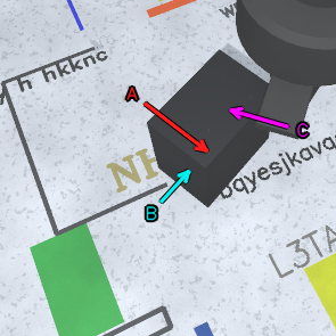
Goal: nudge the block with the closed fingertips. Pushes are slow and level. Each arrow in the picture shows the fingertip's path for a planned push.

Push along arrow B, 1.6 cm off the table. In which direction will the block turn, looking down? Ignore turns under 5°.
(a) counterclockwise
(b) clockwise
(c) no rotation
c
